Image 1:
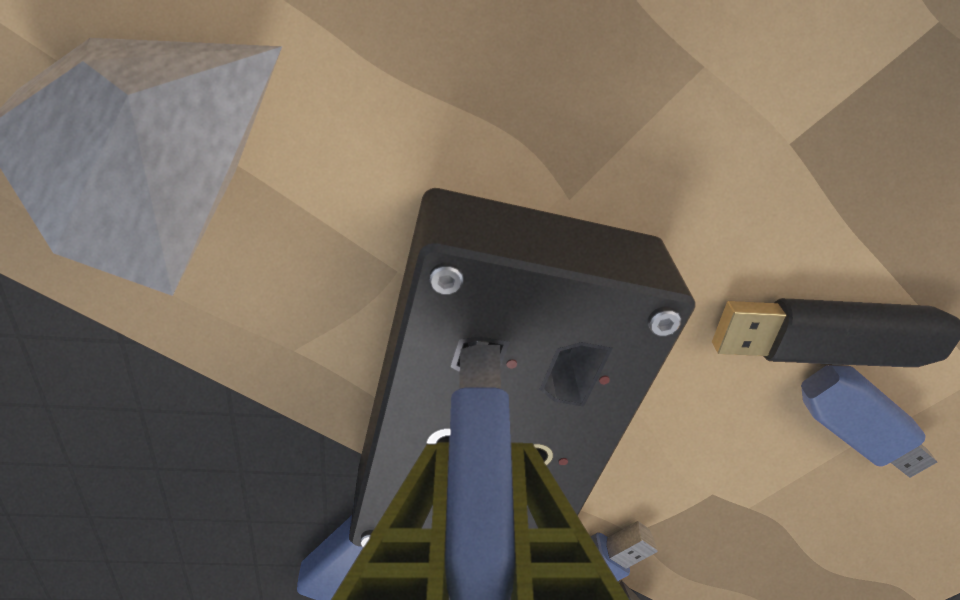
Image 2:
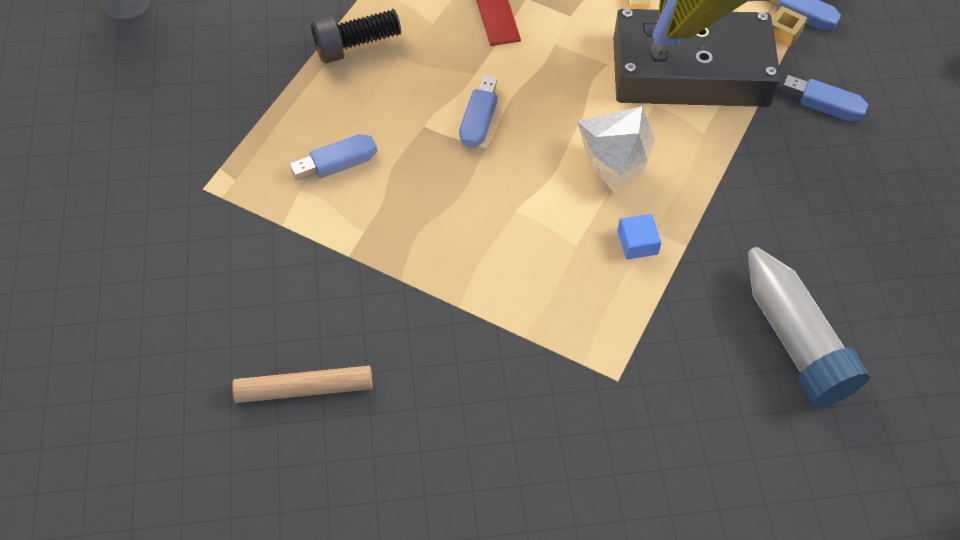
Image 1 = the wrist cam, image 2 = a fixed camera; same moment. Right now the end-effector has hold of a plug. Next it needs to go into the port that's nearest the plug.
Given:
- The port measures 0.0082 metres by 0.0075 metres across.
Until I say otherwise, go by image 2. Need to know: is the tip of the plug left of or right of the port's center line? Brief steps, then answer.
Leading end at (658, 54), port at (659, 55)
Gap along the axis ≈ 0.8 mm
Pushed straight in, it lands at (658, 55)
Its miss has a component of 1.1 px left
Scale that way ≈ 1.81 px/mm
Offset = 1.1 / 1.81 = 0.6 mm
Final answer: Left
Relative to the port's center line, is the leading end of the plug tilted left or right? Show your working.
Leading end at (658, 54)
10 mm back along its center line: (664, 42)
If it were straight, that would be at (661, 41)
The difference has a component of 3.1 px right
At about 1.84 px/mm, that's 3.1 / 1.84 = 1.7 mm
Its back end leans asin(1.7 / 10) = 10° that way, so its leading end points left
Final answer: Left
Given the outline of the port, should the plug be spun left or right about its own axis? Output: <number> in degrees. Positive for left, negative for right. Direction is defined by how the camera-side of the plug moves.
15
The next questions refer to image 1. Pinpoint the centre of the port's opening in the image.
(478, 357)
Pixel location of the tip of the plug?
(480, 357)
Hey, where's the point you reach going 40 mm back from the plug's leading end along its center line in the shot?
(480, 570)
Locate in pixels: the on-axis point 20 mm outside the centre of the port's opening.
(483, 436)
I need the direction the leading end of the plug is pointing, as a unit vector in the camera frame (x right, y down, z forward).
[0.00, -0.71, 0.70]
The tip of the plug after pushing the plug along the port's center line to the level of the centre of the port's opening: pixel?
(479, 355)
